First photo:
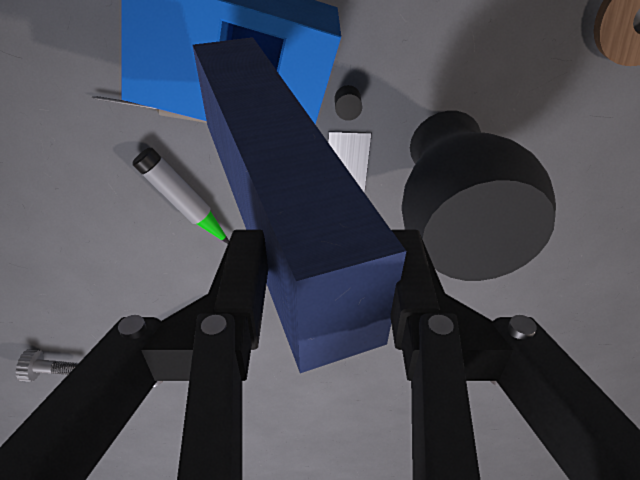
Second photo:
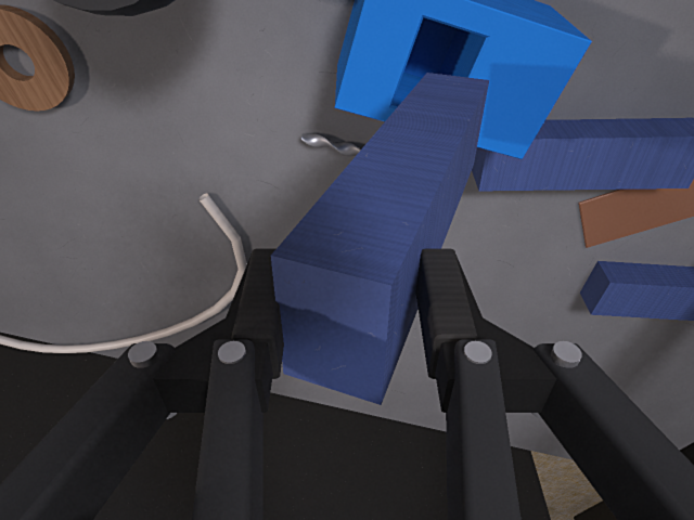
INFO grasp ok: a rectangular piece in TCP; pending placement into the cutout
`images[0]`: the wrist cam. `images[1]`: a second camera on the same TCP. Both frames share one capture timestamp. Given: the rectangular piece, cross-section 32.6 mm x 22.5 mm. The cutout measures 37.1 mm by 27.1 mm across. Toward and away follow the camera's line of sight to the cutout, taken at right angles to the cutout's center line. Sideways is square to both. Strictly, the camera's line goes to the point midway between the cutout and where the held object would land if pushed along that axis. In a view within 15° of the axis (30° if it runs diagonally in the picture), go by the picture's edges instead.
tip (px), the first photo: x=228, y=83
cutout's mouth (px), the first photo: x=245, y=72
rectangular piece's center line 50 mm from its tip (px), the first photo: x=262, y=148
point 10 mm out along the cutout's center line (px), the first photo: x=242, y=80
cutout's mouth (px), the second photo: x=437, y=73
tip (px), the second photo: x=451, y=120
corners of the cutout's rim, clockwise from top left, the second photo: x=423, y=18, x=486, y=38, x=449, y=122, x=392, y=105
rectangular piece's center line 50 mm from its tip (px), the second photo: x=419, y=177
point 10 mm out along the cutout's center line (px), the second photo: x=440, y=82
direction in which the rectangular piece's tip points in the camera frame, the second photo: [0.35, -0.56, 0.75]
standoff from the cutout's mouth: 30.6 mm
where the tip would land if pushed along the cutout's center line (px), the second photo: x=440, y=88
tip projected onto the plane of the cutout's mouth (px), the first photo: x=239, y=58
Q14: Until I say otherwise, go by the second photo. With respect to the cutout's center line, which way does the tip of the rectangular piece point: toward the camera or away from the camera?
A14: away
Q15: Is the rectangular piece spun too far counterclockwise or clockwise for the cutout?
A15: Counterclockwise
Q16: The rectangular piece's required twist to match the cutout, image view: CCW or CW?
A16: CW
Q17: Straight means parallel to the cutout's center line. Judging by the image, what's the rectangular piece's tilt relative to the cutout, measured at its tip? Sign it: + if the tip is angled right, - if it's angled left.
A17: 17°
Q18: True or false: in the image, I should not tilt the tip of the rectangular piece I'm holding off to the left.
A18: False
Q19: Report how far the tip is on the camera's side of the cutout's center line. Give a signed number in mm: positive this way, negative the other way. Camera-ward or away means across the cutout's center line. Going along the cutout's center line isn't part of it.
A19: -6.6
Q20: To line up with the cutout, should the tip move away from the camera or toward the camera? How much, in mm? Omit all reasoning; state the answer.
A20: toward, 6.6 mm
